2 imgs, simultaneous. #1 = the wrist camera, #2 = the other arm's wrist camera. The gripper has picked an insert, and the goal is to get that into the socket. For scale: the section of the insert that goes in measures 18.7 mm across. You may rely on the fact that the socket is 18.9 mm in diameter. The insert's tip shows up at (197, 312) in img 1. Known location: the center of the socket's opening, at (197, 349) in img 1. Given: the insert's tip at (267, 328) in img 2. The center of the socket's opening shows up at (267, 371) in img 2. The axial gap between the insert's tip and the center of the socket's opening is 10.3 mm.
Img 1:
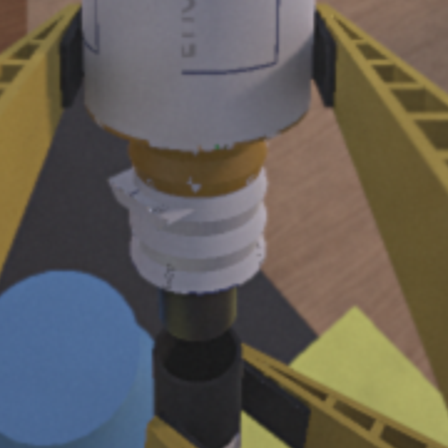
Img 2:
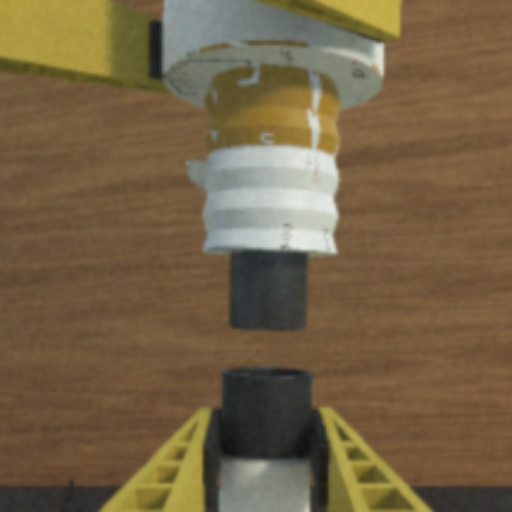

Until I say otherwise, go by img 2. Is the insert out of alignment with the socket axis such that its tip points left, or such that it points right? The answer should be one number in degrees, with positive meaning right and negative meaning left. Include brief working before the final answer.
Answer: Tip at (267, 328)
50 mm back along its center line: (272, 112)
If it were straight, that would be at (272, 112)
The difference has a component of 0.1 px left
At about 4.33 px/mm, that's 0.1 / 4.33 = 0.0 mm
Its tail end leans asin(0.0 / 50) = 0° that way
=> 0

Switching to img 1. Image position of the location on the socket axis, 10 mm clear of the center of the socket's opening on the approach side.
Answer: (197, 312)

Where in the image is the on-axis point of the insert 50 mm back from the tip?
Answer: (198, 116)

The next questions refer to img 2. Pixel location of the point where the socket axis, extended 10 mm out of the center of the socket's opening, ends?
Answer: (268, 329)

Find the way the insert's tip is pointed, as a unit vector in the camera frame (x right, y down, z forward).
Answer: [-0.02, 1.00, 0.08]

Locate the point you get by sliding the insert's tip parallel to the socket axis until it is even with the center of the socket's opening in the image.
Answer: (266, 371)

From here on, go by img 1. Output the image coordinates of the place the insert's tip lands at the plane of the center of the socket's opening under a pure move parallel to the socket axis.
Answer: (197, 349)

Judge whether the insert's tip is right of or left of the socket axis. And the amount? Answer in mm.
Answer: 0.0 mm

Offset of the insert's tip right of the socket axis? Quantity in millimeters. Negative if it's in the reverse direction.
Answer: 0.0
